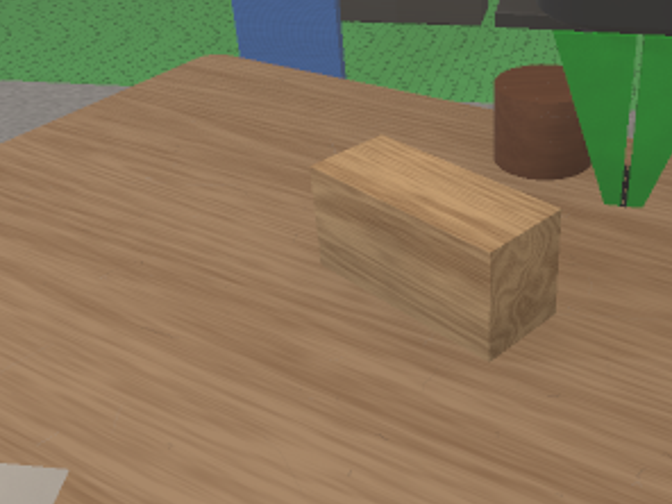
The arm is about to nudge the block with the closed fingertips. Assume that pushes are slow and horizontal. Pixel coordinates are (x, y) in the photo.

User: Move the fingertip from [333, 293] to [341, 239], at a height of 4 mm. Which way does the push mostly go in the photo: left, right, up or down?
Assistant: up

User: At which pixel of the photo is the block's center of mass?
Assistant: [431, 239]

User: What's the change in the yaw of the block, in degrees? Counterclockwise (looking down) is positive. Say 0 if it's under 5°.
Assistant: -21
